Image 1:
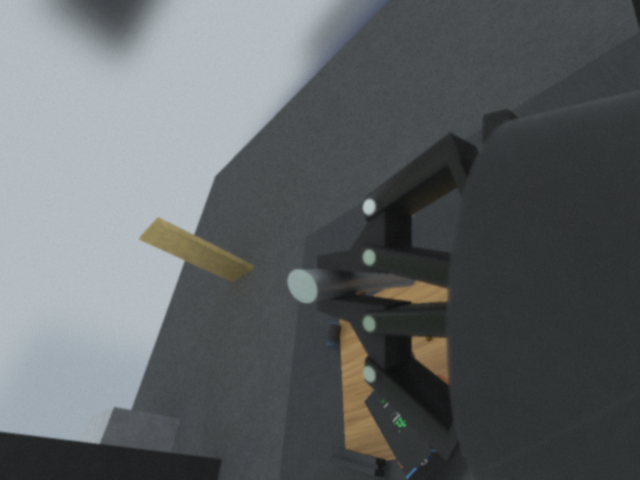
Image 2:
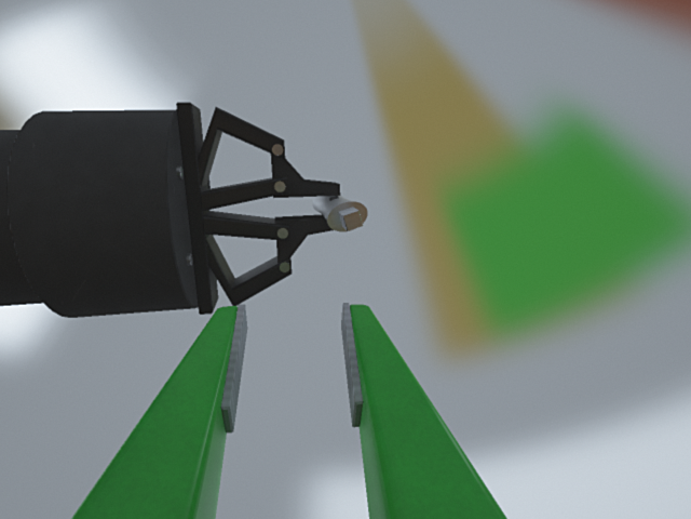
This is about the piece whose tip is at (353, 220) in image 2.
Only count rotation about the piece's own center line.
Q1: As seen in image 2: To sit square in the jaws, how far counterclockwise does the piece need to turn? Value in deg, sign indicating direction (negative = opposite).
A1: -16
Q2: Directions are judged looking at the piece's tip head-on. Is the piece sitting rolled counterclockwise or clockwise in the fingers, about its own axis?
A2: counterclockwise
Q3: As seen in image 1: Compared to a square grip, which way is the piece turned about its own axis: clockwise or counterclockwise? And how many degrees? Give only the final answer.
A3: clockwise, 16 degrees
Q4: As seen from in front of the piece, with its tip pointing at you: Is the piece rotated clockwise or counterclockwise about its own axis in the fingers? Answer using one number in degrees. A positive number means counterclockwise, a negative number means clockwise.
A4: 16
